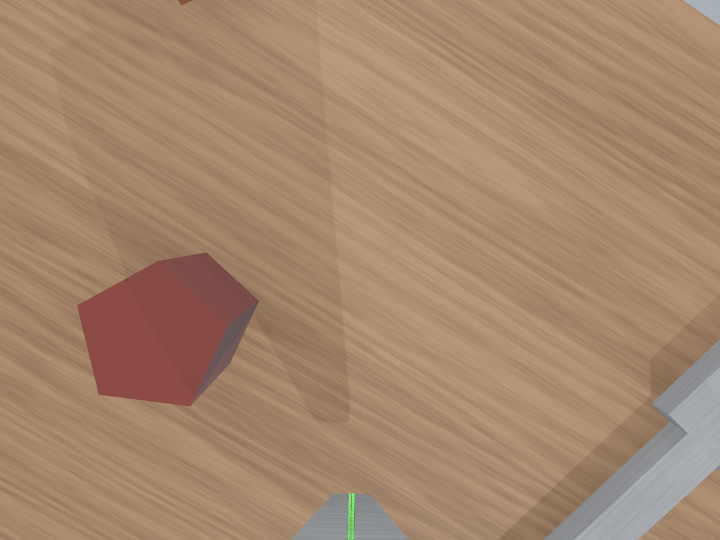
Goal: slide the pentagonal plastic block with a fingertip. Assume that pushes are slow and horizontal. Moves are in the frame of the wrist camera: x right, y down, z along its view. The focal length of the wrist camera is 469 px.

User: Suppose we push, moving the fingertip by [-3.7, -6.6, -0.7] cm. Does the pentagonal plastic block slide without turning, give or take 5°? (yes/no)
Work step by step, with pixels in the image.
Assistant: The push goes from [351, 500] to [225, 287].
In the image, it goes mostly up.
The center of mass is at [178, 323]. Projected to the push's height, it's at [185, 319].
The push's line passes right of the center of mass.
Pushing up, right of the center of mass, turns it counterclockwise.
Answer: no
